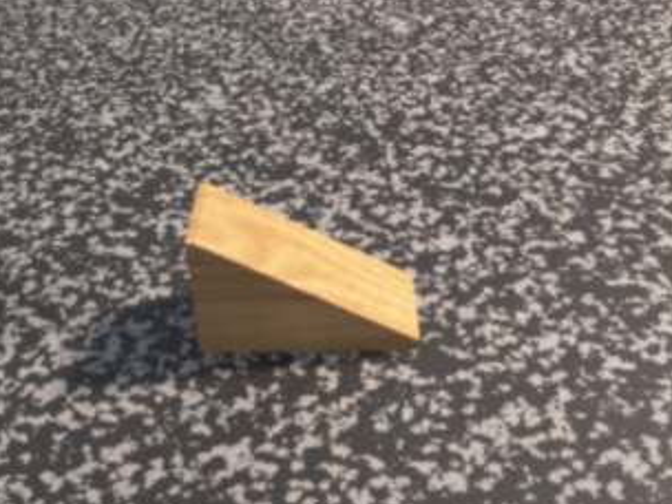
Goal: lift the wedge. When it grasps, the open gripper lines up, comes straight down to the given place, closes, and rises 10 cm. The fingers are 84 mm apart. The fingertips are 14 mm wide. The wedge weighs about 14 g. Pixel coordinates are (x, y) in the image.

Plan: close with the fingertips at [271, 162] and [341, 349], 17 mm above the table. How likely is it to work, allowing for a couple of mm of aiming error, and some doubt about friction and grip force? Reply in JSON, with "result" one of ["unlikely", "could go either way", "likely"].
{"result": "could go either way"}
